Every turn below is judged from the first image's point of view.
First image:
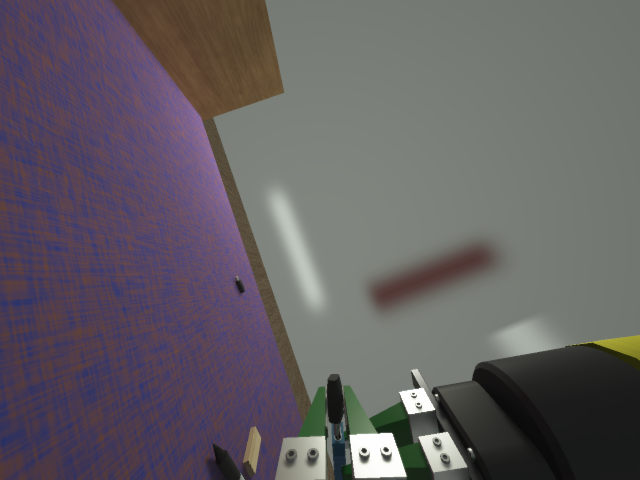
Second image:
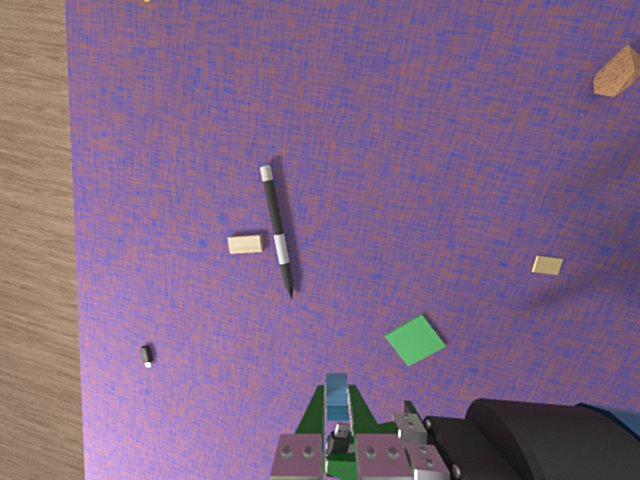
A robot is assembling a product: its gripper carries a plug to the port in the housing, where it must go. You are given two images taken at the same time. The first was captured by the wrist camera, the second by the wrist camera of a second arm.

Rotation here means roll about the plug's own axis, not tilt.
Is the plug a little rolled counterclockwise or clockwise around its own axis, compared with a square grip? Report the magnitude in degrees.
clockwise, 15 degrees
